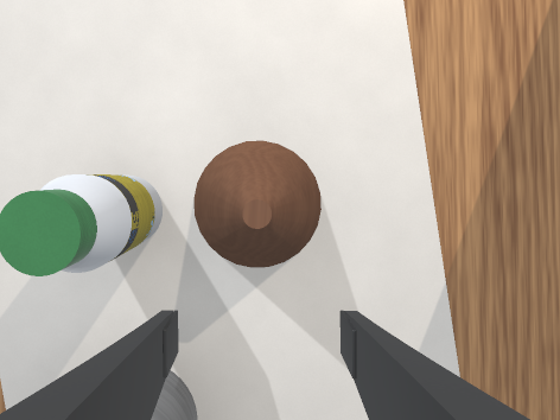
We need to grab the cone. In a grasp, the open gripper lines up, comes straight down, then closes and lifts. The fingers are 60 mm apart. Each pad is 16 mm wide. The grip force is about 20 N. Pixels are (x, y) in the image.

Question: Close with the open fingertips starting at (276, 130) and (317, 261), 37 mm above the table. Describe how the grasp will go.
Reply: A finger catches its edge, and pushes it aside.
